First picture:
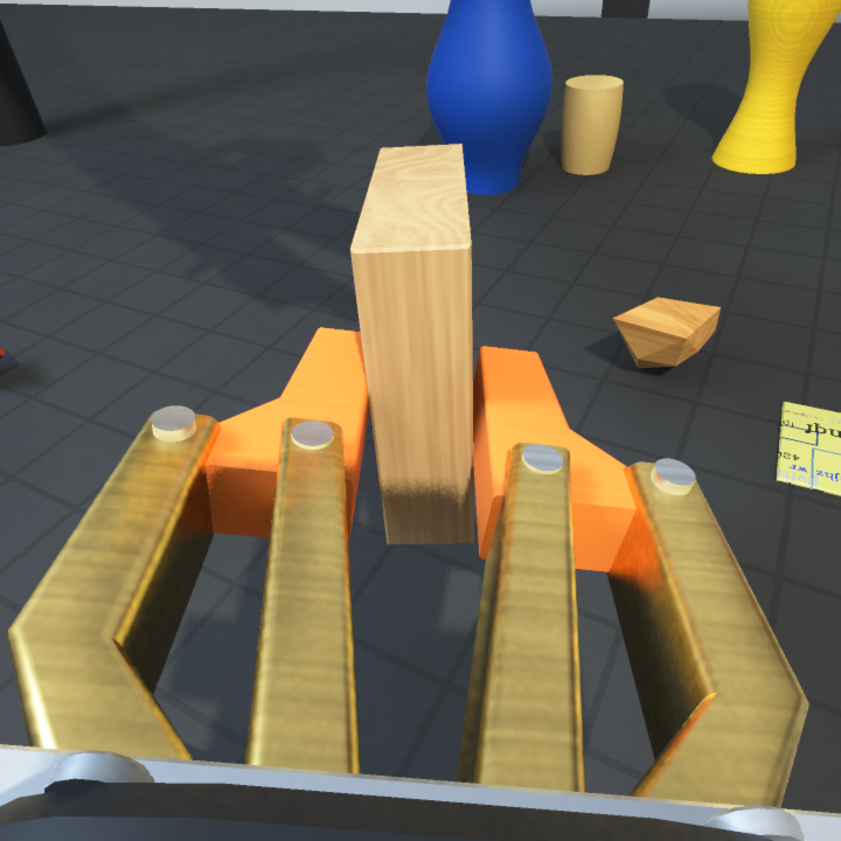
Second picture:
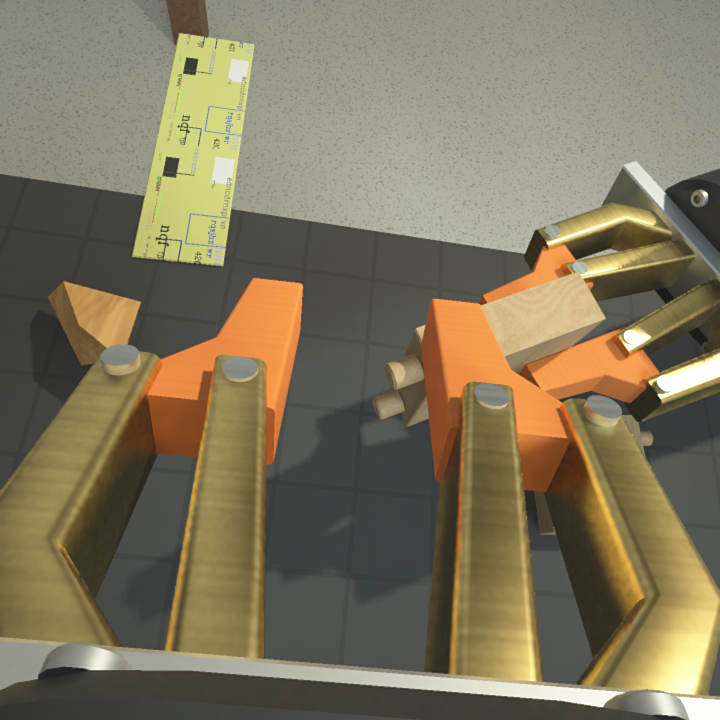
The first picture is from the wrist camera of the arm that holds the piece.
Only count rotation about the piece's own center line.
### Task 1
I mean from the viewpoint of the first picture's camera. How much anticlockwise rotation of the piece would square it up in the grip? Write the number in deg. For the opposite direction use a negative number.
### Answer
-9.8
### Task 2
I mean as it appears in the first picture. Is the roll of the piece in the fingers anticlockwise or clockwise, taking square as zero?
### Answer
Anticlockwise
